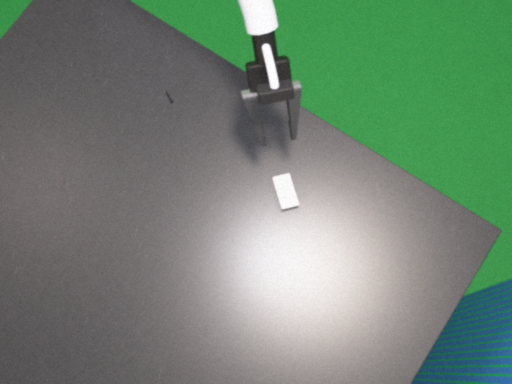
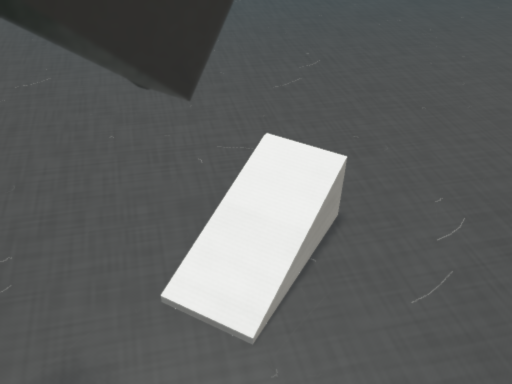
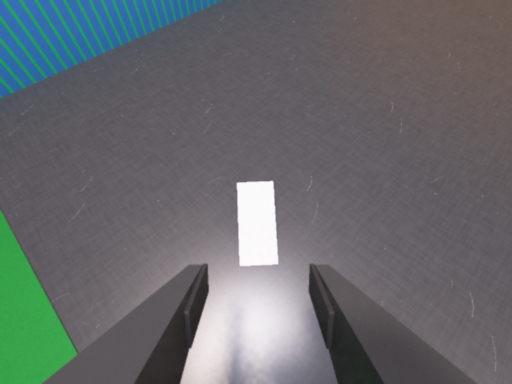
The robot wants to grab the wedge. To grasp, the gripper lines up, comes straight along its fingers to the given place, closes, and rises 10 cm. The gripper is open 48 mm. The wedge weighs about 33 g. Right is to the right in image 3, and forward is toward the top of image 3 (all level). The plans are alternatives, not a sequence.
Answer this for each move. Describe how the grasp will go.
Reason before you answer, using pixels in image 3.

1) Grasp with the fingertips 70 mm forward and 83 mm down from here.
Open fingertips: [230, 220] and [284, 220]
Their height above the table: 23 mm
Way in: clear.
Between the pads: nothing. They close 4 mm short of it.
Answer: The fingers miss it, and close on air.

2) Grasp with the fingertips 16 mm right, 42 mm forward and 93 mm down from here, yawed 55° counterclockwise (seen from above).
Open fingertips: [261, 278] and [291, 234]
Their height above the table: 13 mm
Way in: clear.
Between the pads: nothing. They close 5 mm short of it.
Answer: The fingers miss it, and close on air.

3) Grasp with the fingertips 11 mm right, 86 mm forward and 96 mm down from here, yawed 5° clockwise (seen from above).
Open fingertips: [244, 209] and [294, 213]
Their height above the table: 9 mm
Way in: a finger hits the wedge at [240, 221].
Answer: A finger hits the wedge on the way in.
